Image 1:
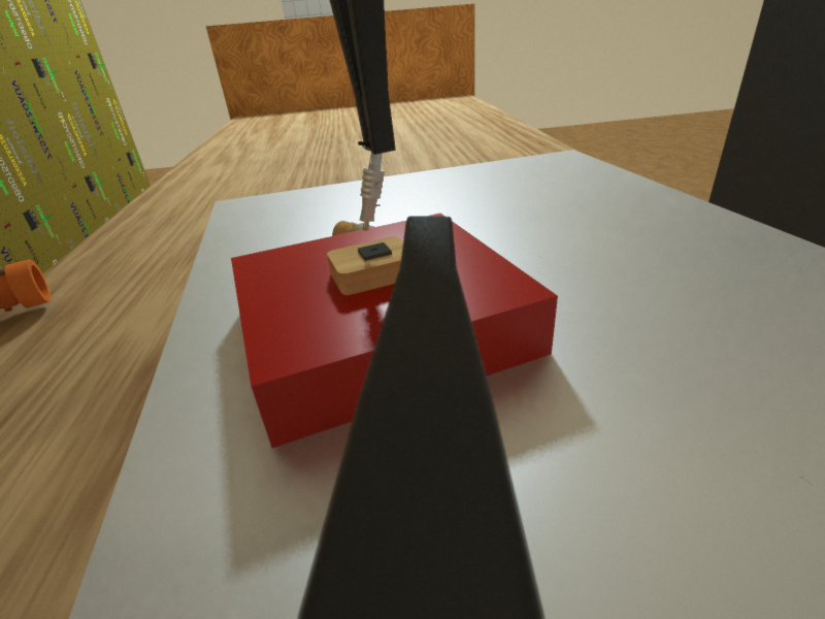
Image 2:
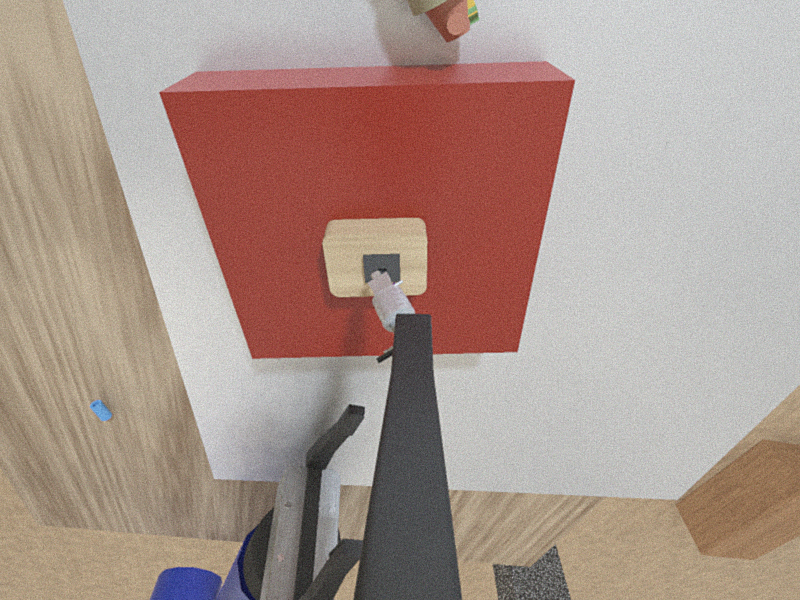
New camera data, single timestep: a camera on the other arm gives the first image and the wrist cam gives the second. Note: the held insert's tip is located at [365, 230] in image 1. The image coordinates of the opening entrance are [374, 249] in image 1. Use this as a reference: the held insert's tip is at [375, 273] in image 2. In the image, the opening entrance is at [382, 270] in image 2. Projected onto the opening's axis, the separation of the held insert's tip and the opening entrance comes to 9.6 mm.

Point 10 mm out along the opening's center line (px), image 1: [372, 231]
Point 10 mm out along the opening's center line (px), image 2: [381, 284]
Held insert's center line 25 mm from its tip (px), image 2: [393, 309]
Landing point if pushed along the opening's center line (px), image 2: [376, 260]
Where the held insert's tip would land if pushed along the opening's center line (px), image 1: [367, 246]

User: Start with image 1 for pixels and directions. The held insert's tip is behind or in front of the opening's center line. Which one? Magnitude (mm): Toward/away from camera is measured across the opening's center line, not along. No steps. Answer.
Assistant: Behind, 4.3 mm

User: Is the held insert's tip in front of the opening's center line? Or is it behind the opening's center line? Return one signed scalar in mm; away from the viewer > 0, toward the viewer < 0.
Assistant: 4.3

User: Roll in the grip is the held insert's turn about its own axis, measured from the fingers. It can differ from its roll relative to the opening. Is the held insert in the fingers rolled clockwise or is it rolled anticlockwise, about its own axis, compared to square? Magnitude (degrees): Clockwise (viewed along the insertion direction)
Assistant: Can't tell exactly from this view: probably between 15° anticlockwise and 46° anticlockwise. I'd look again from closer, or from another side.

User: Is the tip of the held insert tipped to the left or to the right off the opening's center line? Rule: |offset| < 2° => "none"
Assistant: Left

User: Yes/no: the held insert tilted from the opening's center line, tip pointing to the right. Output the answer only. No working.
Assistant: No

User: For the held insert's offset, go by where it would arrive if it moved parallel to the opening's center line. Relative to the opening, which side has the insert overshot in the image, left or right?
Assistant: Left

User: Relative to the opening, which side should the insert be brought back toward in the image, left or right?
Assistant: Right

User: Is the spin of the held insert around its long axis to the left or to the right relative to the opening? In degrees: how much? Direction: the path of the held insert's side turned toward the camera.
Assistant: Unclear from this view: probably between 5° right and 36° right. A closer look or another angle would help.

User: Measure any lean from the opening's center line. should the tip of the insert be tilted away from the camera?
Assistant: yes
